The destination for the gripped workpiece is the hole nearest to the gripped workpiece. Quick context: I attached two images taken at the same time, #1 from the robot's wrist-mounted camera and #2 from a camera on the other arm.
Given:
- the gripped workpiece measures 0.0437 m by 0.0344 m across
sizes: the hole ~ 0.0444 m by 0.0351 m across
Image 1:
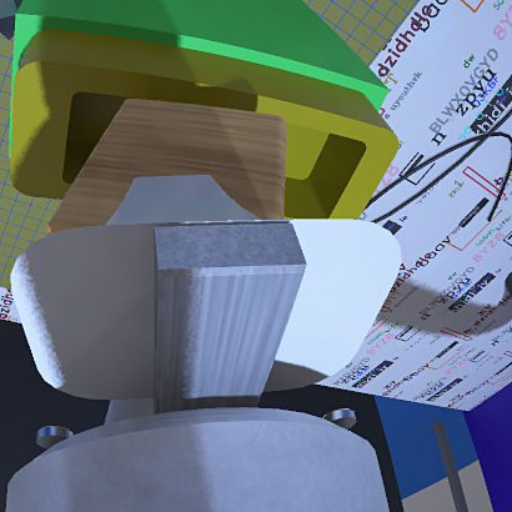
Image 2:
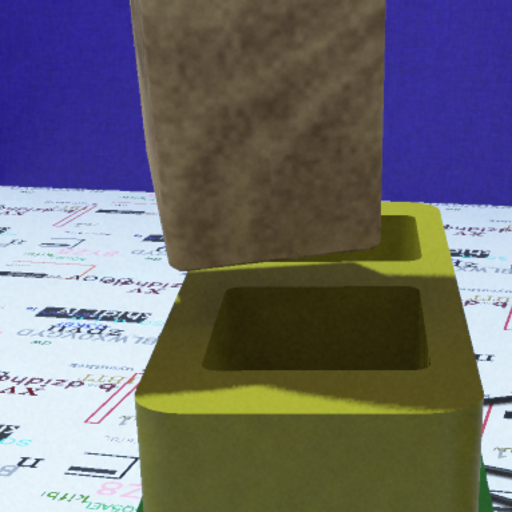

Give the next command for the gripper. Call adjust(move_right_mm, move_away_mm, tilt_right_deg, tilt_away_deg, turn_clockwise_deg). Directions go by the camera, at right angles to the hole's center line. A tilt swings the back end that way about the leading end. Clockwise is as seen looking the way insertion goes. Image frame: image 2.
adjust(10.0, -16.3, 1, 17, 12)
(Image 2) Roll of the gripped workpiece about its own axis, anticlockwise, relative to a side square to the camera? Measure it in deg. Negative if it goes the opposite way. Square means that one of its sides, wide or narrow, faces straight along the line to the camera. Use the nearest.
+7
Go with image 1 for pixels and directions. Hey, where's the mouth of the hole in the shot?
(136, 148)
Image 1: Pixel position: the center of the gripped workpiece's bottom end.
(201, 158)
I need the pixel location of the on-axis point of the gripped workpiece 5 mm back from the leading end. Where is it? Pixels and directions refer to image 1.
(198, 167)
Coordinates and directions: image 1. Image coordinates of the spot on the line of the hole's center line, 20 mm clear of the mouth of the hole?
(139, 186)
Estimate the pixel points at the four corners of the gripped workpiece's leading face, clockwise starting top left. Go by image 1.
(127, 99), (282, 118), (266, 215), (131, 195)
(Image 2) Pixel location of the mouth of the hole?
(319, 324)
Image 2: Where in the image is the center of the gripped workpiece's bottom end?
(257, 196)
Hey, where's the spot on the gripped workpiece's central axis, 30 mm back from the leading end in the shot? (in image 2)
(248, 23)
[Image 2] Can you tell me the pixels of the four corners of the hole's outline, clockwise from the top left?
(226, 287), (418, 285), (431, 370), (199, 370)
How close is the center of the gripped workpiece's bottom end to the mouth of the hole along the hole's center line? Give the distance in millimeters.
17.8 mm
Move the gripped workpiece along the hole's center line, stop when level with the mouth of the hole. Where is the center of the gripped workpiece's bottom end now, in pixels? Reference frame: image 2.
(260, 297)
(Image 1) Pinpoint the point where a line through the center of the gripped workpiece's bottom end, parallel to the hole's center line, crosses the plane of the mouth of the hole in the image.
(193, 126)
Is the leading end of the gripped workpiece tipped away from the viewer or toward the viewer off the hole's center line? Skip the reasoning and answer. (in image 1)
Away
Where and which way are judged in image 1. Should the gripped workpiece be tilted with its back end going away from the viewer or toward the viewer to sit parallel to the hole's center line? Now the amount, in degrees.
Away, 6°
